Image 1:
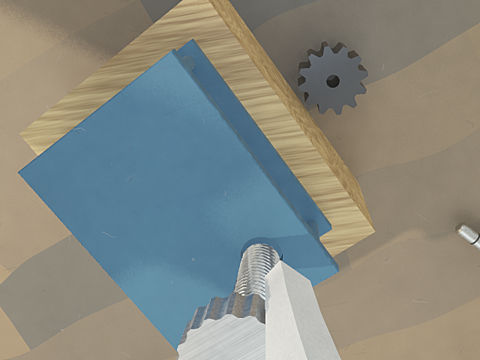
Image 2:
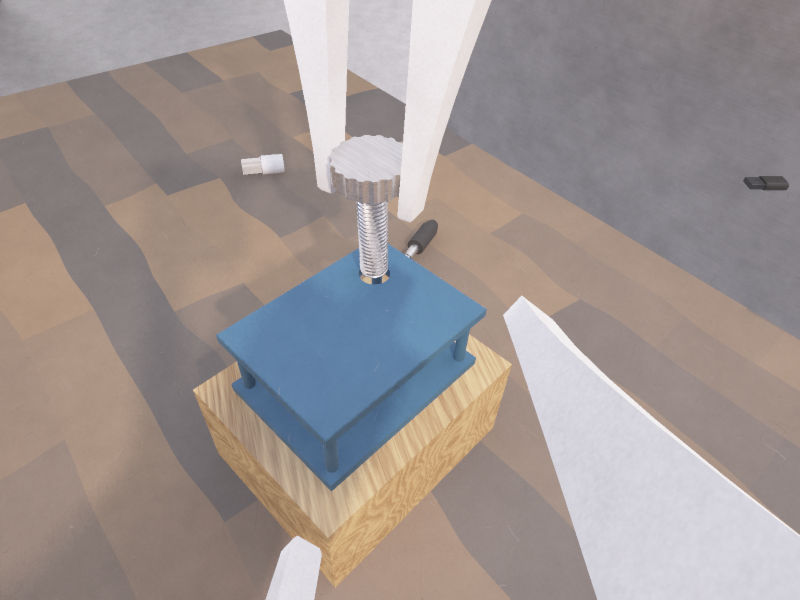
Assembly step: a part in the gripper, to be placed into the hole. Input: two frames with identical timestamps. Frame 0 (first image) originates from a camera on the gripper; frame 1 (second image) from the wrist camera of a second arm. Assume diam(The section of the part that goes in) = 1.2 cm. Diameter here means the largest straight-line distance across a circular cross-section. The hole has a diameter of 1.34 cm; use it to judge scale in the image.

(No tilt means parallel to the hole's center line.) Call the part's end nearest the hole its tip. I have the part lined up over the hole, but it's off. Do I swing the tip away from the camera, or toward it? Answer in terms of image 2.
Toward the camera.
